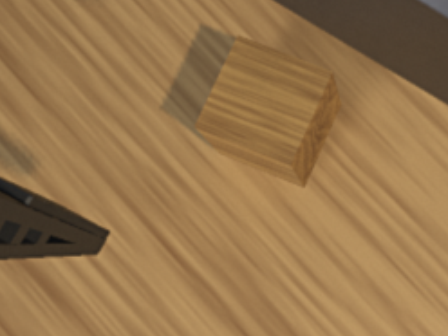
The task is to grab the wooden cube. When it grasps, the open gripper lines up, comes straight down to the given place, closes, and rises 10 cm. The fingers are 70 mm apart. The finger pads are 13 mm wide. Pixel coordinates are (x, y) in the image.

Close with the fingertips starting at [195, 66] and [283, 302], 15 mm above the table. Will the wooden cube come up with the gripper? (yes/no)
no
